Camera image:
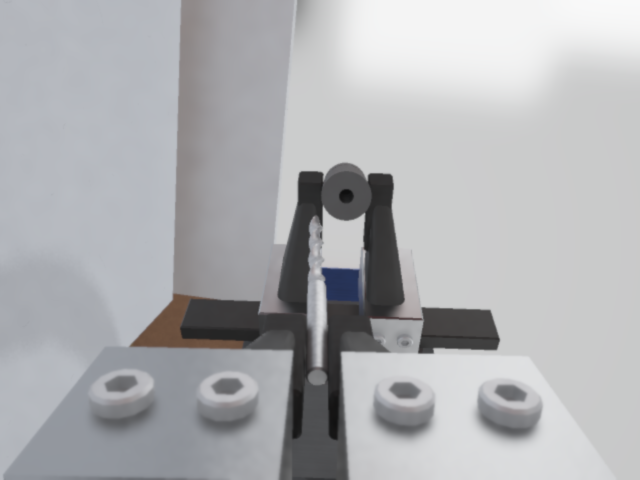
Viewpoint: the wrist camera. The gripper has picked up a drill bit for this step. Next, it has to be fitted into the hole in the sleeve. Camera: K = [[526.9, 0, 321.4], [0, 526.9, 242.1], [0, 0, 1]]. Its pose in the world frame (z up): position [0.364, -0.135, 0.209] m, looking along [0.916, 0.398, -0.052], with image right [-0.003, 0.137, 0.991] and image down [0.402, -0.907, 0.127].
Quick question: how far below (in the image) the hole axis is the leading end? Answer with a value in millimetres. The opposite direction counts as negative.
6
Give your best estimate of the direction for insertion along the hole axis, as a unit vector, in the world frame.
[0.79, 0.61, -0.05]
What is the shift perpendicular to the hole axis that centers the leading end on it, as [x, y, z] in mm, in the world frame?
[-4.0, 5.8, 6.5]
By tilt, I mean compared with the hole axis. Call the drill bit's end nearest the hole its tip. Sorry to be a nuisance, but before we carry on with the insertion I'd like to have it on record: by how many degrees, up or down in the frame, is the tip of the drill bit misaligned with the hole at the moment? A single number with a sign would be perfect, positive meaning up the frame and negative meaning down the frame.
+11°
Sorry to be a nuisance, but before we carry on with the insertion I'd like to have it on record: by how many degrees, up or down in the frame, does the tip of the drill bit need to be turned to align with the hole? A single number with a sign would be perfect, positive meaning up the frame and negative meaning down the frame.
-11°
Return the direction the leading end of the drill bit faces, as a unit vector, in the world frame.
[0.67, 0.74, -0.11]
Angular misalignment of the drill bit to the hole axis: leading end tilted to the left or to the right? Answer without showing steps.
Left
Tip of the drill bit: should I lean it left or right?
Right.
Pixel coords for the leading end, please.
(316, 221)
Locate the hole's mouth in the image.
(346, 196)
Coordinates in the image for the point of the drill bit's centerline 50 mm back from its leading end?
(317, 341)
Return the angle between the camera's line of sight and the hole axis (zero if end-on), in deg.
9°
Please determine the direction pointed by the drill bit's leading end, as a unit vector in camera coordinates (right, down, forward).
[-0.01, -0.42, 0.91]
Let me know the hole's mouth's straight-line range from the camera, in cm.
12.8 cm
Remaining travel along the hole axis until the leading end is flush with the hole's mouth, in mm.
Hard to tell when looking along the axis: probably 0 to 9 mm. A look from the side would settle it.
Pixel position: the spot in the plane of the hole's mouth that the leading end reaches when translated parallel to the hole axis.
(316, 221)
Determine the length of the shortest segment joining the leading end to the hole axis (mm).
10 mm
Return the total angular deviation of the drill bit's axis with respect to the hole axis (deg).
11°
